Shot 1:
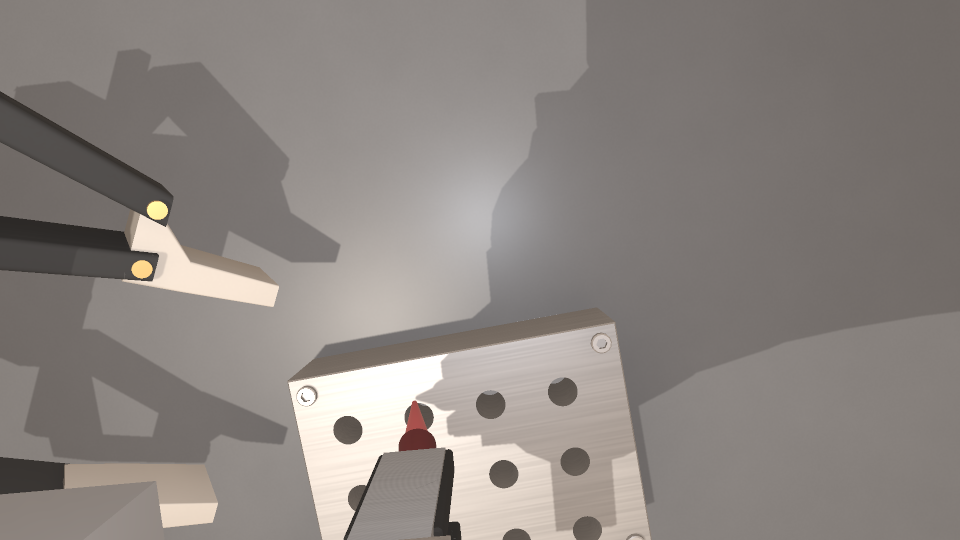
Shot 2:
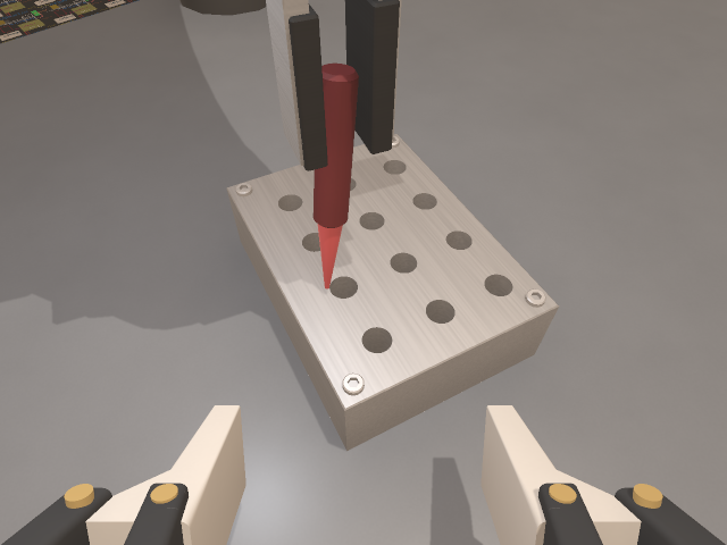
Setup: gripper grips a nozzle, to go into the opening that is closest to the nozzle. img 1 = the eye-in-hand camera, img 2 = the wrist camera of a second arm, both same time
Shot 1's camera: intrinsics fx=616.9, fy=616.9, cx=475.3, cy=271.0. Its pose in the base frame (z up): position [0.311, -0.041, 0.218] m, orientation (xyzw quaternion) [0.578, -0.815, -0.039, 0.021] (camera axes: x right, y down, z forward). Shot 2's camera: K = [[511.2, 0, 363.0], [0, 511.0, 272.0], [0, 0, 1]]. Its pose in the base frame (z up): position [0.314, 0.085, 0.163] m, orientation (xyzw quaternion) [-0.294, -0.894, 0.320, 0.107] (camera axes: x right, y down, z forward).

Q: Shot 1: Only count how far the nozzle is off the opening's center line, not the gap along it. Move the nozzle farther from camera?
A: Yes
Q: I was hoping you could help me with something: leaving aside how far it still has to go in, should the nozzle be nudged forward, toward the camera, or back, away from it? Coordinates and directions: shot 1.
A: back
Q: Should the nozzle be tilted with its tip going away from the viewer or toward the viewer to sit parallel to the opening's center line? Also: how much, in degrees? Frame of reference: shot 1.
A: 4.3° away
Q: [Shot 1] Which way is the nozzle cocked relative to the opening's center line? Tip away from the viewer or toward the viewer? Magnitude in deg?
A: 4.3° toward
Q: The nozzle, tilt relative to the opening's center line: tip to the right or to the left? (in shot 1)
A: Left
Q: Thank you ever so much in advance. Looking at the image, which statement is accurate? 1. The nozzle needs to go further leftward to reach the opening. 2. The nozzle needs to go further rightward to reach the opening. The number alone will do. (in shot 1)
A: 2
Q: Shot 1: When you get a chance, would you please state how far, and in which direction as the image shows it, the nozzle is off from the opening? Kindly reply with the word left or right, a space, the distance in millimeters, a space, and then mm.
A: left 3 mm
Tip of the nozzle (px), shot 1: (414, 402)
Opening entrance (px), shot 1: (419, 417)
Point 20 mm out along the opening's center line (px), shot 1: (411, 440)
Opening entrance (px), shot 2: (343, 287)
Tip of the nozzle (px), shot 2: (327, 287)
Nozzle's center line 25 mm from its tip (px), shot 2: (330, 223)
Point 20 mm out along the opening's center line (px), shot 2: (341, 246)
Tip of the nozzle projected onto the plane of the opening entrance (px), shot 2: (327, 293)
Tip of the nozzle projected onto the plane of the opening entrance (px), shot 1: (415, 399)
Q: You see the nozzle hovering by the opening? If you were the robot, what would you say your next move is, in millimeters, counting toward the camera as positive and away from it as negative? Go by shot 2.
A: -2 mm
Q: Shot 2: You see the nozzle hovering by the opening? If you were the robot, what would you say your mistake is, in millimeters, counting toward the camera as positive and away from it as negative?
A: +2 mm
